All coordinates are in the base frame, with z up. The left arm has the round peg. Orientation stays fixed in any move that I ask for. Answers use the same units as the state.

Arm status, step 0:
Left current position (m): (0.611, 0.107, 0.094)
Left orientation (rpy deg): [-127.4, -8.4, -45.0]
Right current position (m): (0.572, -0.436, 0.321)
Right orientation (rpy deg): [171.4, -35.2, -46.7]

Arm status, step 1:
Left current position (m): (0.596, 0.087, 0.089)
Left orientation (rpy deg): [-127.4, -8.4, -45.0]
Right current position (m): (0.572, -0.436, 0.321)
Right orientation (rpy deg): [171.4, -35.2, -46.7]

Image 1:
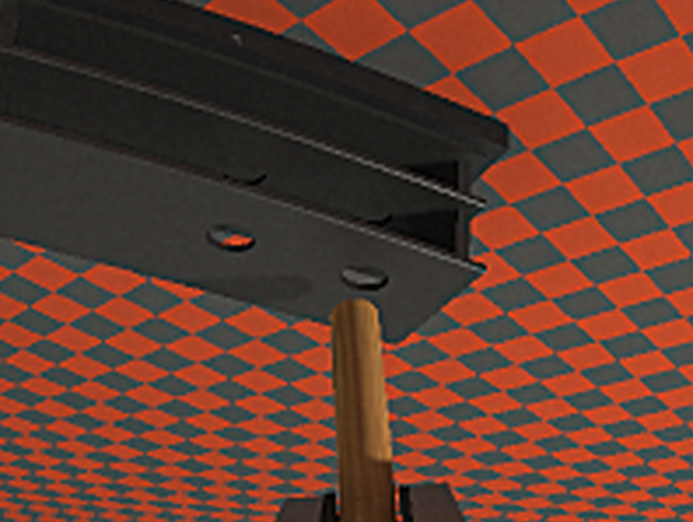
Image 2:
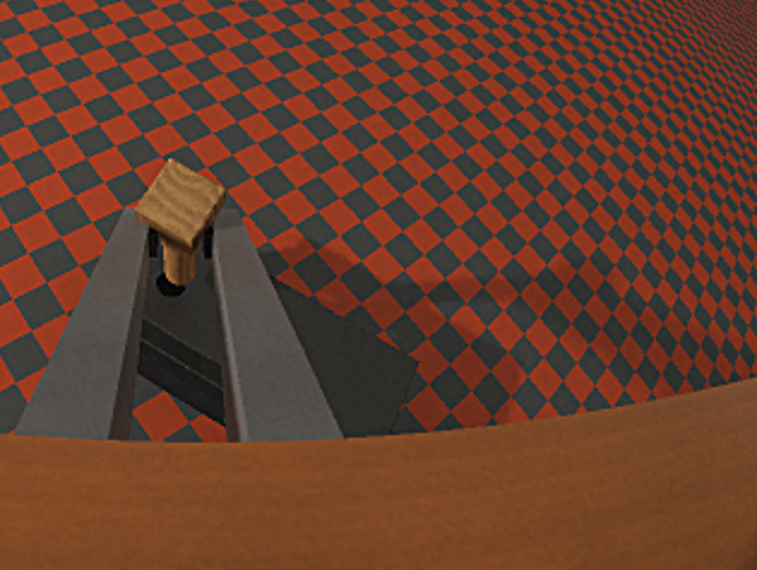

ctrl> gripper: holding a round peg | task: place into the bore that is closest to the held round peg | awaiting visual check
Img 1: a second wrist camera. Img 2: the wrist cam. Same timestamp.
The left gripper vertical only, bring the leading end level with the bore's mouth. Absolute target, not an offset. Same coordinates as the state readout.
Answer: (0.596, 0.087, 0.082)
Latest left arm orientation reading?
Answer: [-127.4, -8.4, -45.0]
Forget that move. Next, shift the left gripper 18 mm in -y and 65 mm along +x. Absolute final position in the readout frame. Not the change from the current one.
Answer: (0.661, 0.069, 0.089)
